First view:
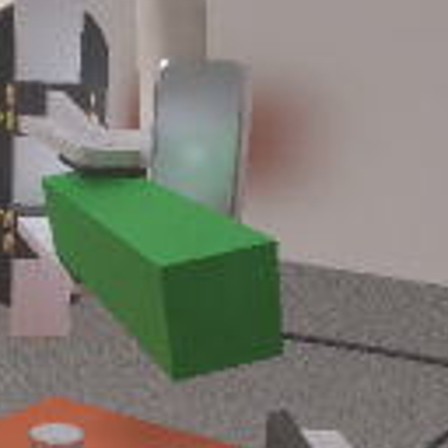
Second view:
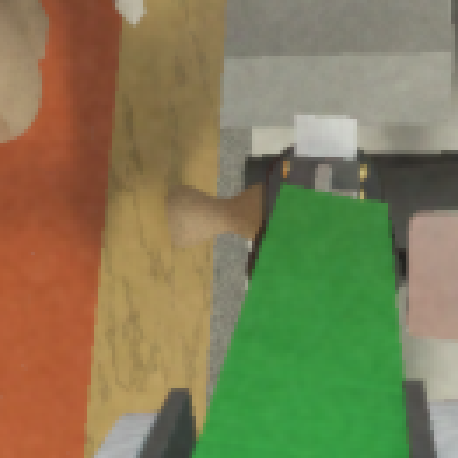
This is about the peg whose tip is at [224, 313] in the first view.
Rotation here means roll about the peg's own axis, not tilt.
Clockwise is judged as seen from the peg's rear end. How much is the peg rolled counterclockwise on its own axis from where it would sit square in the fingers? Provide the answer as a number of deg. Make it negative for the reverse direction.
-13

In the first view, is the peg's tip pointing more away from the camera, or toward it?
Toward
